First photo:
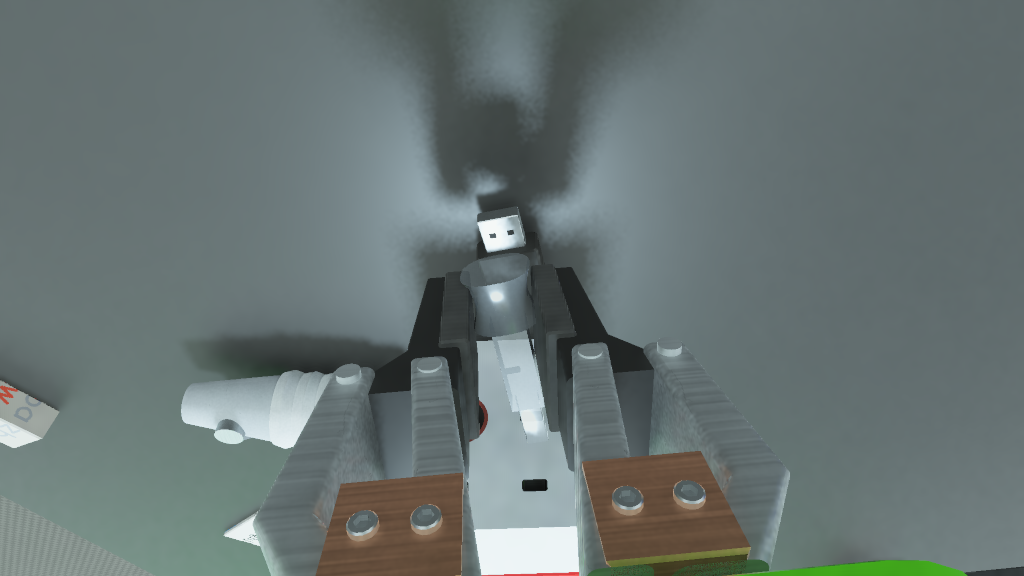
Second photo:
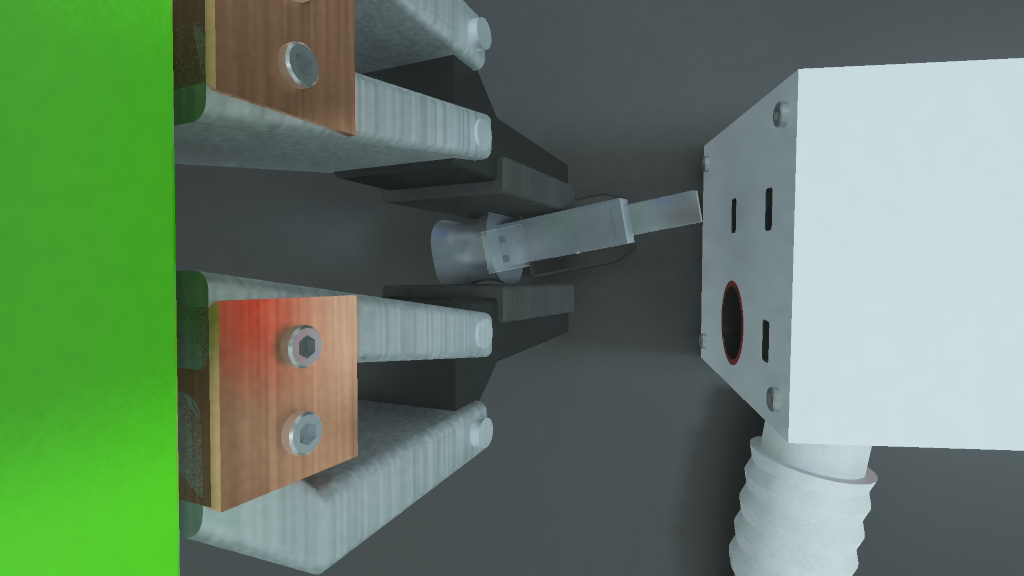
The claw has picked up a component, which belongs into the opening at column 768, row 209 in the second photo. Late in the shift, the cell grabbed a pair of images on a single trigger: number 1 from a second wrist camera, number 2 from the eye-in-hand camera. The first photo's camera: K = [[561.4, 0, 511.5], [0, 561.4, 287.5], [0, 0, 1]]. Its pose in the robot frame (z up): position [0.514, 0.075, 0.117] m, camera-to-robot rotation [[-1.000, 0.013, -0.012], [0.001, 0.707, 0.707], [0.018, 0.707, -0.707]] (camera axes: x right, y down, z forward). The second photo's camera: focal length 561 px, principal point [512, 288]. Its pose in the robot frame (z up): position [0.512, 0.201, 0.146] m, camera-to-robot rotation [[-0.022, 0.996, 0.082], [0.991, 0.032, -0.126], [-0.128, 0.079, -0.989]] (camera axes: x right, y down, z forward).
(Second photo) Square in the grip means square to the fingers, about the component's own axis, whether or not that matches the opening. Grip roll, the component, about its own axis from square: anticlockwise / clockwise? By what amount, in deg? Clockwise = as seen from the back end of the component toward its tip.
Clockwise, 5°
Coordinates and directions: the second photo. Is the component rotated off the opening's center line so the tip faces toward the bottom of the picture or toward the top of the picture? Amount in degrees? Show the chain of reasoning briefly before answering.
Tip at [699, 205]
50 mm back along its center line: [476, 251]
If it were straight, that would be at [447, 210]
The difference has a component of 43.4 px toward the bottom of the picture
At about 4.59 px/mm, that's 43.4 / 4.59 = 9.5 mm
Its back end leans asin(9.5 / 50) = 11° that way, so its tip points toward the top of the picture
Answer: Up, 11°
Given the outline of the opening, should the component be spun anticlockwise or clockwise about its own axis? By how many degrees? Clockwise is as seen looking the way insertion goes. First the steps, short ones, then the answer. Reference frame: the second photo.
Across its tip, its midline runs from [696, 189] to [701, 221]
Matched to the opening, that would run from [696, 189] to [701, 221]
So it's rolled about 0°
Answer: 0°
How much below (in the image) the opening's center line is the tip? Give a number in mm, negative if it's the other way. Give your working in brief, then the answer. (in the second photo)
Tip at [699, 205], opening at [768, 209]
Gap along the axis ≈ 10.0 mm
Pushed straight in, it lands at [753, 204]
Its miss has a component of 4.7 px toward the top of the picture
Scale that way ≈ 5.5 px/mm
Offset = 4.7 / 5.5 = 0.9 mm
Answer: -0.9
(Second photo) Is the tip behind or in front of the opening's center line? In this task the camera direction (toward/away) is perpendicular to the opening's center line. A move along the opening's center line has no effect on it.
Behind
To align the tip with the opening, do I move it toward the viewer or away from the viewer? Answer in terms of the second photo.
Toward
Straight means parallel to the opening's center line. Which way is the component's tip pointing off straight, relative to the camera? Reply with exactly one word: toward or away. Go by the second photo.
toward
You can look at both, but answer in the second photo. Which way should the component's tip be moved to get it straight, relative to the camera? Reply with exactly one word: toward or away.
away
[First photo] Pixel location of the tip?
[537, 439]
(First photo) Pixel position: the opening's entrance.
[534, 485]
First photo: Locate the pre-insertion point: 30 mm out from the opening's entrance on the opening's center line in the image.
[534, 431]
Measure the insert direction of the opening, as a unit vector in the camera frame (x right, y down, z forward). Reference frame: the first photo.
[0.03, 0.71, 0.71]
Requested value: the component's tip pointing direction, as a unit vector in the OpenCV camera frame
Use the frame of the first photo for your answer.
[0.21, 0.87, 0.45]
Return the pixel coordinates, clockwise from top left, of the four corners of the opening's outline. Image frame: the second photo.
[766, 189], [772, 187], [771, 229], [765, 230]
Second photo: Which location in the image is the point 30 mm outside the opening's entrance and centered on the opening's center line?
[596, 212]
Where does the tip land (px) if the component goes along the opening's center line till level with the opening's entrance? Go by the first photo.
[537, 456]
